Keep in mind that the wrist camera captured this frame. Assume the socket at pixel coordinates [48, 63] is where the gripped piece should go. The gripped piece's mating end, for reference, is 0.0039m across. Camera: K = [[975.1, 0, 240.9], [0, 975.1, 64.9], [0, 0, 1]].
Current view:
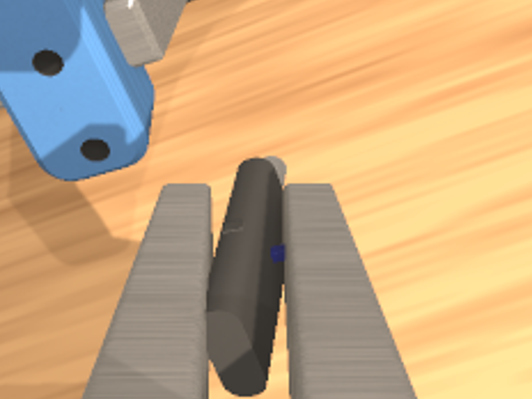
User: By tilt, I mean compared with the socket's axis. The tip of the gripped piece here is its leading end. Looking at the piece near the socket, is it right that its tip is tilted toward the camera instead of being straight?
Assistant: No

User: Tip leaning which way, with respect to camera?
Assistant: Away from the camera.

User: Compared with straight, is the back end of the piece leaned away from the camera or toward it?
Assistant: Toward the camera

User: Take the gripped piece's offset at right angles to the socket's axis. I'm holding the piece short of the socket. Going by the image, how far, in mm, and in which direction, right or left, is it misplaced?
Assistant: 34 mm, right

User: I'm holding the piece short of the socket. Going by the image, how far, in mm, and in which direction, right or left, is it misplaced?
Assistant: 34 mm, right

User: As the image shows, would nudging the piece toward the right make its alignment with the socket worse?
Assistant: Yes

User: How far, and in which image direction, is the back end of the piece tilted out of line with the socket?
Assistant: 9° to the left

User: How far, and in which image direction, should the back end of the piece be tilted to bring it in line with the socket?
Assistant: 9° to the right

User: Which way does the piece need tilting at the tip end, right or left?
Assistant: Left
